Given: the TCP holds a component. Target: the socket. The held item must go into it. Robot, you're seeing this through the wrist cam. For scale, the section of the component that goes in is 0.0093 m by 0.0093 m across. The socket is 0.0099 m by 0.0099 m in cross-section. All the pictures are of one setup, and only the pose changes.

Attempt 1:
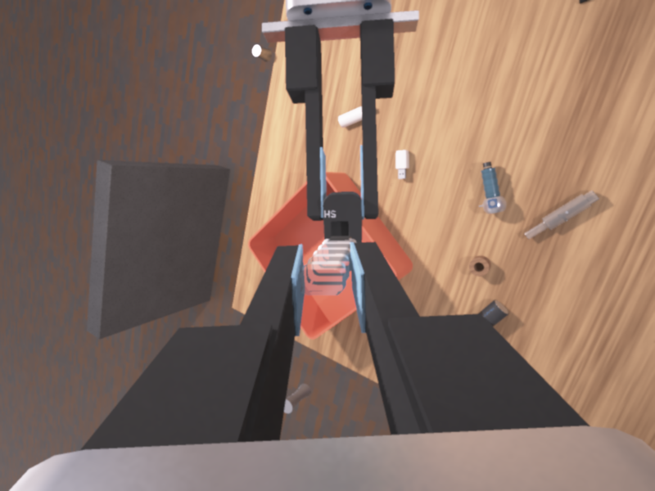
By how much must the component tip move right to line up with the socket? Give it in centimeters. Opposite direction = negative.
-0.36
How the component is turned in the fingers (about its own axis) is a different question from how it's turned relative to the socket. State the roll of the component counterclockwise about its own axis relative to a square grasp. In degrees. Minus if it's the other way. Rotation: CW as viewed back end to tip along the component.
-0.1
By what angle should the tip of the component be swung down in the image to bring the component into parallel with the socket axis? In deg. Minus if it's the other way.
+0.1

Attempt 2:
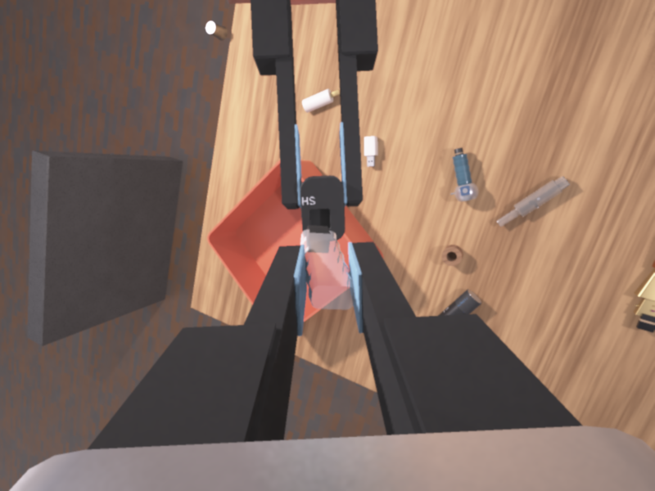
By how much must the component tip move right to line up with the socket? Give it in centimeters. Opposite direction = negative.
+0.13
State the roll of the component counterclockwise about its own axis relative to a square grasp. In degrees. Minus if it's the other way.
-8.6
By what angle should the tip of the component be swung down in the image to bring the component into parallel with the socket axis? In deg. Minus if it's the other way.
+9.7

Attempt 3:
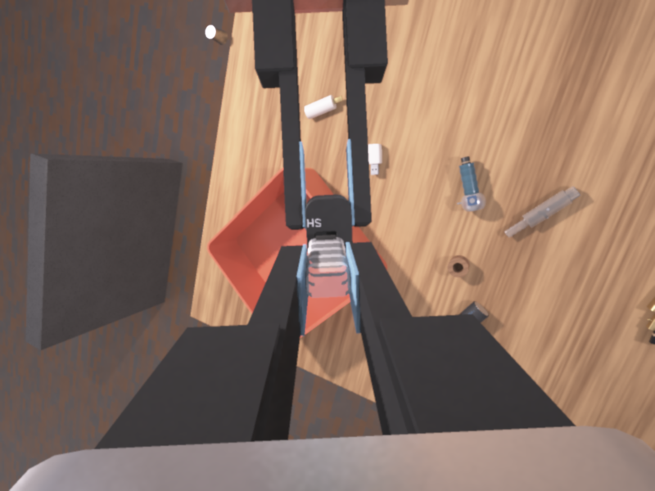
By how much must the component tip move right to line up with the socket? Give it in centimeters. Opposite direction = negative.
0.00
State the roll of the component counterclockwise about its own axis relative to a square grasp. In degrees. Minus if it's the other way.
0.0
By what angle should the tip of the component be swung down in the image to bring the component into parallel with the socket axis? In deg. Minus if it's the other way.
0.0

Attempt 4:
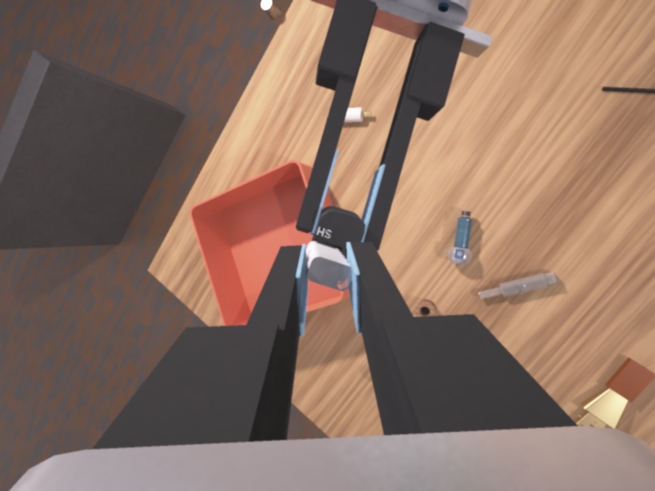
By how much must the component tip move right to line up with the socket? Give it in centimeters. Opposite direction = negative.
+0.33
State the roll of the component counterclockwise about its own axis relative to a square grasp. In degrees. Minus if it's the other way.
-21.3
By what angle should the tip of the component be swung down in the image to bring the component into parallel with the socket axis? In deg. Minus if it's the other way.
-7.5

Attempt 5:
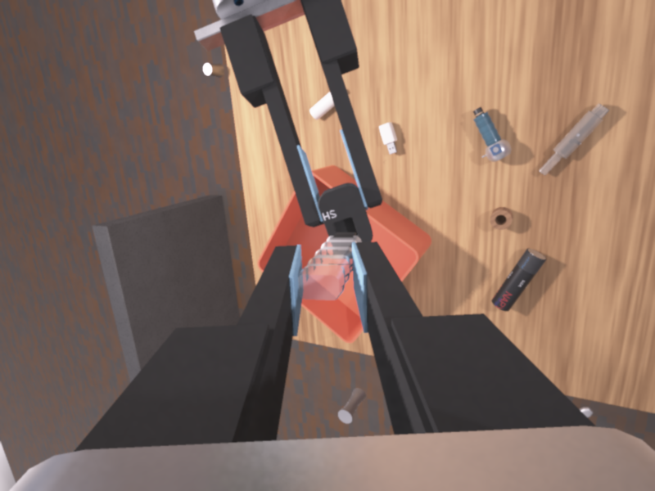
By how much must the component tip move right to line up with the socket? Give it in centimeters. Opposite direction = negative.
-0.07
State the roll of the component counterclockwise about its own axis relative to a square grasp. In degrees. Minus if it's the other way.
+0.3
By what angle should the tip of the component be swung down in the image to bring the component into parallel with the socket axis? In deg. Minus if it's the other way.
+1.9
